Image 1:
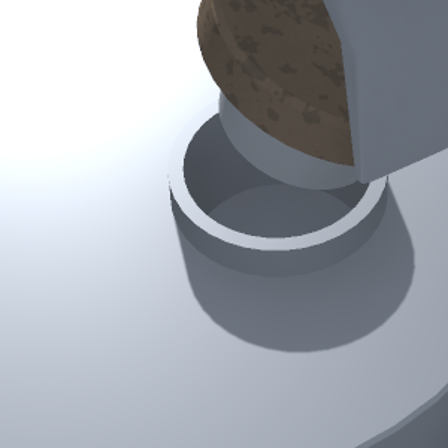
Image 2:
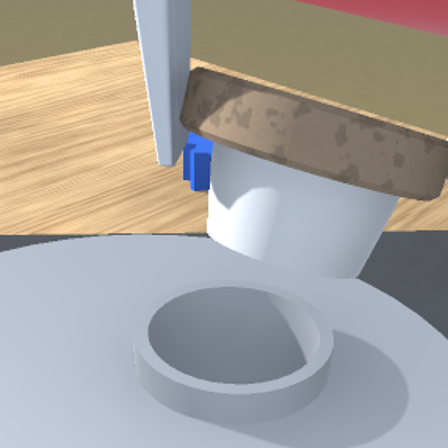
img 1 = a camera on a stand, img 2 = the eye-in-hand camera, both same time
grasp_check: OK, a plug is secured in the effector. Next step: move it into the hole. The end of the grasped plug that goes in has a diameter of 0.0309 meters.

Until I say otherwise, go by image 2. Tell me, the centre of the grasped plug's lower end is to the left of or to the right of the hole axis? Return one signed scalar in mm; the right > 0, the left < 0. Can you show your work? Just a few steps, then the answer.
Bottom at (283, 251), hole at (234, 331)
Gap along the axis ≈ 17.1 mm
Pushed straight in, it lands at (276, 334)
Its miss has a component of 41.7 px to the right
Scale that way ≈ 5.47 px/mm
Offset = 41.7 / 5.47 = 7.6 mm
Answer: +7.6
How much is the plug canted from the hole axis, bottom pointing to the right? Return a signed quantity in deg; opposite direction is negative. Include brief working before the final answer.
Bottom at (283, 251)
20 mm back along its center line: (318, 130)
If it were straight, that would be at (294, 133)
The difference has a component of 25.3 px to the right
At about 6.42 px/mm, that's 25.3 / 6.42 = 3.9 mm
Its rear end leans asin(3.9 / 20) = 11° that way, so its bottom points to the left
Answer: -11
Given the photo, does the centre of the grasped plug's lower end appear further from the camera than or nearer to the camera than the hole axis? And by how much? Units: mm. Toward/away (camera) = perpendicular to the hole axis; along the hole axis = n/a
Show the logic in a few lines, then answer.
Image 2: bottom at (283, 251), hole at (234, 331)
Image 1: bottom at (299, 122), hole at (277, 164)
Let g be the gap along the axis, d the offset away from image 2's camera, and s the offset to the right in image 2
s ≈ 7.6 mm
In image 2 it looks 13.9 mm out along the axis: 0.83 g + 0.56 d - 0.02 s = 13.9
In image 1 it looks 3.7 mm across the axis (right is positive): 0.86 d + 0.51 s = 3.7
Solving: g = 17.1 mm, d = -0.2 mm
Answer: nearer, 0.2 mm
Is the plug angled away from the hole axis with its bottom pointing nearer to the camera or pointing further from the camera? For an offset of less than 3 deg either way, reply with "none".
nearer
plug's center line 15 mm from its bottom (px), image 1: (331, 58)
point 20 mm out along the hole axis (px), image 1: (274, 79)
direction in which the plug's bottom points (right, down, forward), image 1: [-0.31, 0.69, 0.66]
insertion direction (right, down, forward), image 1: [0.04, 0.73, 0.68]
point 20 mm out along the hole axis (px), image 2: (239, 231)
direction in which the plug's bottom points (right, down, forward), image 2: [-0.27, 0.90, 0.34]
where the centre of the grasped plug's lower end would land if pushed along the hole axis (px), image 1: (301, 194)
